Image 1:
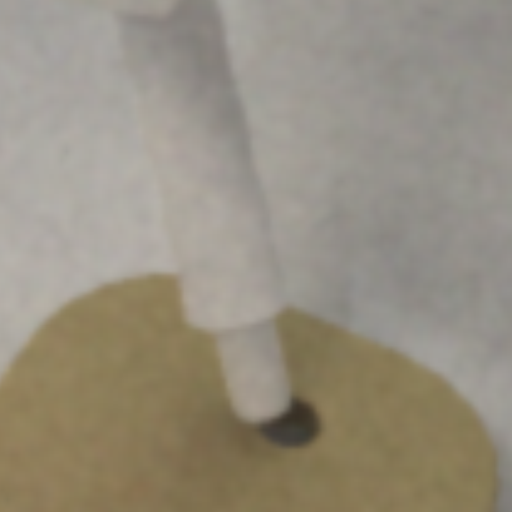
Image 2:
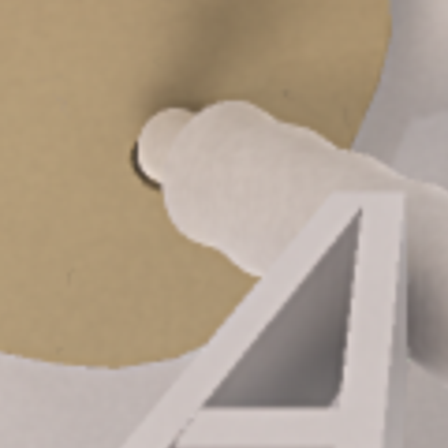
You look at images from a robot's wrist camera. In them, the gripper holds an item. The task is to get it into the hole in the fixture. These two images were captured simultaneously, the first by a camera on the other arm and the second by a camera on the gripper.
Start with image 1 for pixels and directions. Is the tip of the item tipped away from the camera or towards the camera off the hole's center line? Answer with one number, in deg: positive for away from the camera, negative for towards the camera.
-26
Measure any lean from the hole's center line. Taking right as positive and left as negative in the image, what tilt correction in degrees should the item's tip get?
-18°
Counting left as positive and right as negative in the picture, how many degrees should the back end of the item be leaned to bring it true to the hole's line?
-18°
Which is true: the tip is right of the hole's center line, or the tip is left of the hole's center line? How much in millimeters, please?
Left, 2 mm
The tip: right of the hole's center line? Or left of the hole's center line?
Left
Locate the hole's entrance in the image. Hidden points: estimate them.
(289, 421)
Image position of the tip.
(264, 410)
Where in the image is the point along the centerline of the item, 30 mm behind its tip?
(180, 72)
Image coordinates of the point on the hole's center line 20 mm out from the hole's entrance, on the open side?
(305, 255)
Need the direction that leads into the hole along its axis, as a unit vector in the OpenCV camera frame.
[-0.02, 0.77, 0.64]
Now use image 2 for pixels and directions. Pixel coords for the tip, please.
(166, 142)
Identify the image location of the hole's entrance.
(170, 158)
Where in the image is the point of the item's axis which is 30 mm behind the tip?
(378, 250)
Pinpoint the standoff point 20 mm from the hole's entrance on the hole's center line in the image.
(171, 354)
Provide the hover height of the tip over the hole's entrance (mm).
1 mm
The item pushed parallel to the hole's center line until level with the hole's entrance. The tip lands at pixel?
(166, 132)
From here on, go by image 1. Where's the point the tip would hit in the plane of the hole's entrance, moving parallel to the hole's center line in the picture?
(263, 420)
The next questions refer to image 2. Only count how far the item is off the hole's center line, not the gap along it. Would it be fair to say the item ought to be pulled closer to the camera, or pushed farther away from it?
pushed
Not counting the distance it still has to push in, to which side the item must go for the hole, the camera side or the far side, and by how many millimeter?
To the far side, 2 mm.
